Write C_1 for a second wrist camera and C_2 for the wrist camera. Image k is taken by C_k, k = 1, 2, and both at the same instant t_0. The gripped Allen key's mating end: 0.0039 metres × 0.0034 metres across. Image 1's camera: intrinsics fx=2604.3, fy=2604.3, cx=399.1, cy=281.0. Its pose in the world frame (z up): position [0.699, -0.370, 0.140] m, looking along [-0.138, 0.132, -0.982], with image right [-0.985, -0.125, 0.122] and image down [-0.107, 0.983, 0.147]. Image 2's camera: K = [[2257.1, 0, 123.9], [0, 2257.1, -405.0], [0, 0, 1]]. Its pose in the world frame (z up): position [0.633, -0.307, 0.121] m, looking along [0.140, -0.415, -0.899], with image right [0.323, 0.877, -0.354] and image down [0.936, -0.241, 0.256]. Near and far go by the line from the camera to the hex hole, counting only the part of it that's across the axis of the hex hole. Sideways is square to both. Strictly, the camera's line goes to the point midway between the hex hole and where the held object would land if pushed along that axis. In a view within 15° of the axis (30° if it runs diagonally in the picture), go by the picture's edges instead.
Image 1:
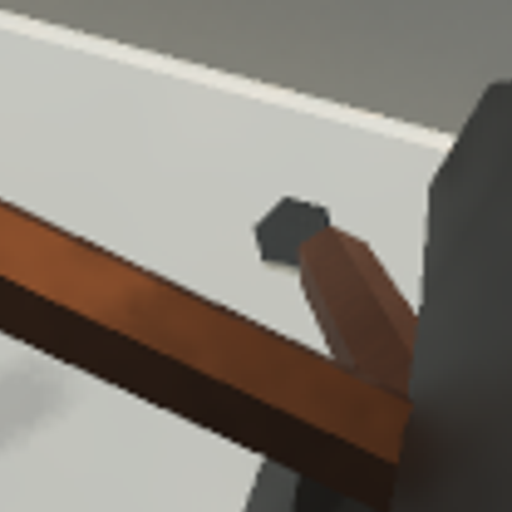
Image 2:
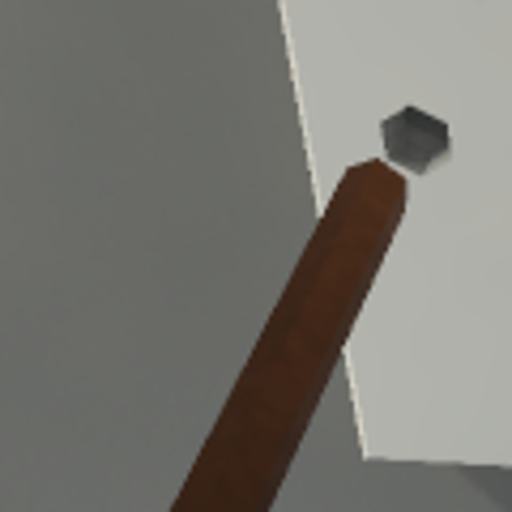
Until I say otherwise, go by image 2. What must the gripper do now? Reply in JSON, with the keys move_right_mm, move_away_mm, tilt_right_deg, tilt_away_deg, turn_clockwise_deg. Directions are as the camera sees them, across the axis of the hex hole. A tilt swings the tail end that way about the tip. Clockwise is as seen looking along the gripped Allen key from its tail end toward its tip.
{"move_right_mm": 0.8, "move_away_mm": 1.0, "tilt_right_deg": -1, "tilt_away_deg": -1, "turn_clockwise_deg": -11}
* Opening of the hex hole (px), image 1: [295, 238]
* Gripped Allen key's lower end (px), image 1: [332, 262]
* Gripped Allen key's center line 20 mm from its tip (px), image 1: [369, 328]
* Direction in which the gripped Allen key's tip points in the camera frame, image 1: [-0.10, -0.14, 0.98]
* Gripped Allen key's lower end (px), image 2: [377, 186]
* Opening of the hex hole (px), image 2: [416, 140]
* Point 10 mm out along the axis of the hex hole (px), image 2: [372, 229]
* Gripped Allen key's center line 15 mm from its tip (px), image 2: [300, 344]
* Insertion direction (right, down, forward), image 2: [0.35, -0.26, 0.90]
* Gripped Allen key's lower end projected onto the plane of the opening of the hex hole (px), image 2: [411, 121]
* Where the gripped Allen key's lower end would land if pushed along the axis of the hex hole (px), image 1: [318, 242]
